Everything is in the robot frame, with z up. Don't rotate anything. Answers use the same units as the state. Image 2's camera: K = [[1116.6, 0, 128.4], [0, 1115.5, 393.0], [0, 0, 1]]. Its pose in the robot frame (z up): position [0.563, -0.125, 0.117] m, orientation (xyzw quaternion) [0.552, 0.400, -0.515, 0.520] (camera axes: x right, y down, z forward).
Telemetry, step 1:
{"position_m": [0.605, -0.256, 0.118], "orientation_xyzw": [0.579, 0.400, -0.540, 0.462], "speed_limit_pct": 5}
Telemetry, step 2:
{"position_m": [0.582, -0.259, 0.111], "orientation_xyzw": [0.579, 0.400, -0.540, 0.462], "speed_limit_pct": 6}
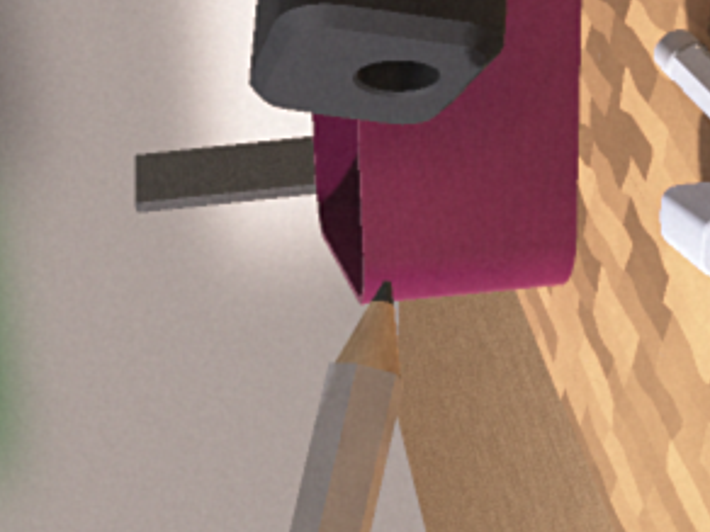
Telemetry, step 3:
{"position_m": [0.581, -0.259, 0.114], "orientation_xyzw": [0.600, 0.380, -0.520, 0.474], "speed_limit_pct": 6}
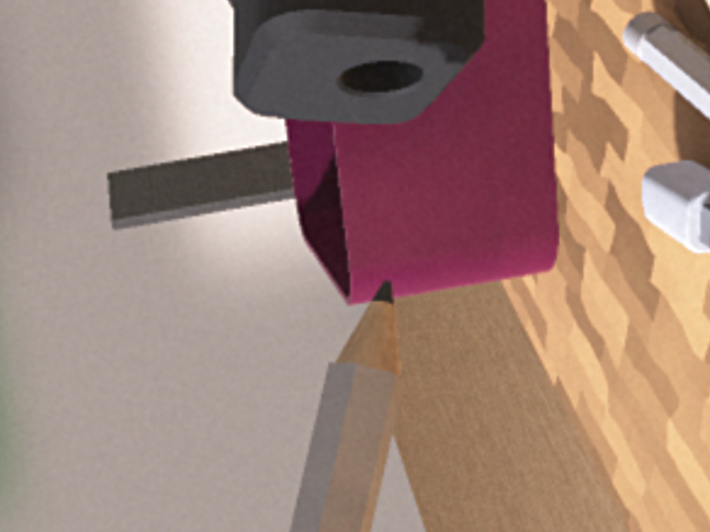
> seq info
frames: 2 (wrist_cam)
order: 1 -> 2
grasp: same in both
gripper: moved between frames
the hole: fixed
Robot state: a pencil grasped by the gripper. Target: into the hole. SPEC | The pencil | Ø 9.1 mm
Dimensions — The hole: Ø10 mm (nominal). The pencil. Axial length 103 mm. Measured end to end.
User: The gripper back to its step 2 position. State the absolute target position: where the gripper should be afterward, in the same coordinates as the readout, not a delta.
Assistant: [0.582, -0.259, 0.111]
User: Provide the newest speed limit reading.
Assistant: 6%
